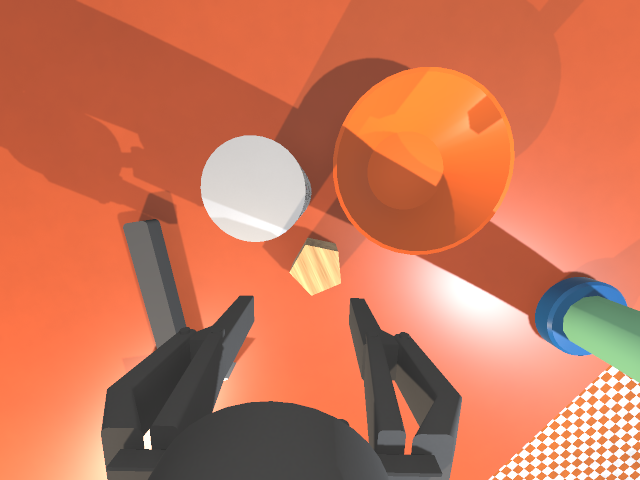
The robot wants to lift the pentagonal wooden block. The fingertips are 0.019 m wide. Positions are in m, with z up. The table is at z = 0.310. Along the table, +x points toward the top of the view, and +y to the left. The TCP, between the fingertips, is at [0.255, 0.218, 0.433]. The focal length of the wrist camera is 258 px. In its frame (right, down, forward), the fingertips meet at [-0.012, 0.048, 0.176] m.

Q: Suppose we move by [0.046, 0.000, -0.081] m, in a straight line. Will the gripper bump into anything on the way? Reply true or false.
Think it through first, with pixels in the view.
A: Path of the gripper's tip: [301, 310] to [306, 227]
Height above the table: 0.123 m to 0.042 m
After 0.068 m, a finger hits the can at [250, 239].
Answer: true
